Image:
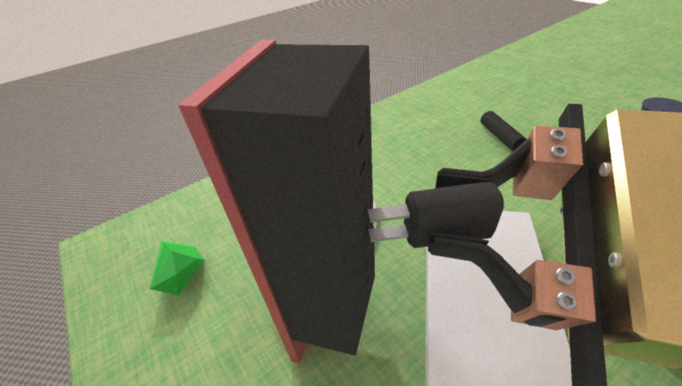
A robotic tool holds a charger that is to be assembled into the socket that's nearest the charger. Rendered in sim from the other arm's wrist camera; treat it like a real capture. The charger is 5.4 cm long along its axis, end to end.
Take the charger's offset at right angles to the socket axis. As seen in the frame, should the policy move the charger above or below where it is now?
Above
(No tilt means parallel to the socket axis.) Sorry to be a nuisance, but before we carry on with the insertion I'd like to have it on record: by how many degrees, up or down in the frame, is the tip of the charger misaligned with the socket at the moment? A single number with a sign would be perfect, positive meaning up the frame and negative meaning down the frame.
-16°
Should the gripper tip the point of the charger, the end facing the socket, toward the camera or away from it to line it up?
Away from it
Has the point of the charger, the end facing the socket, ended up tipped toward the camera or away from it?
Toward the camera
